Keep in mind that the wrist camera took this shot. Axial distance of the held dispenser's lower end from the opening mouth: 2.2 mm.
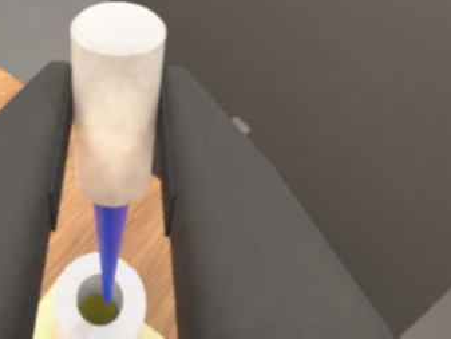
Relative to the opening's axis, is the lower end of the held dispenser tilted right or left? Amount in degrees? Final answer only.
4 degrees right
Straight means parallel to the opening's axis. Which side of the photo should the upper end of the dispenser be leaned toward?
The right.
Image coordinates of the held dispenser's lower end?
(107, 298)
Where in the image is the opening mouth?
(100, 298)
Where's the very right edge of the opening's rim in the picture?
(123, 303)
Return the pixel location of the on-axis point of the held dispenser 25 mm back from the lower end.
(109, 244)
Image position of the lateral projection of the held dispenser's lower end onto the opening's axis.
(100, 294)
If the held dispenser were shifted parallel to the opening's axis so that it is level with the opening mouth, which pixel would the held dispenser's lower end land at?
(106, 301)
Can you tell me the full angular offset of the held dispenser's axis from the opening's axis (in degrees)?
4
